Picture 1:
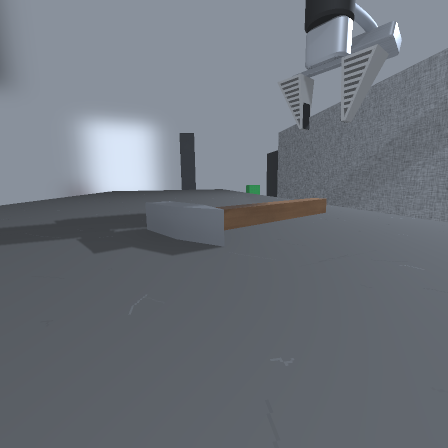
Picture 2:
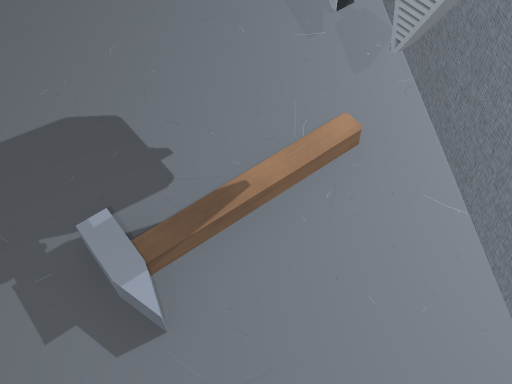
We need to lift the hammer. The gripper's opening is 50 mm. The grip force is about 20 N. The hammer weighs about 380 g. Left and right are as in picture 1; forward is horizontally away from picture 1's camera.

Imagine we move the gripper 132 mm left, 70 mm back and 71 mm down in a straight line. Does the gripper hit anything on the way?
No.
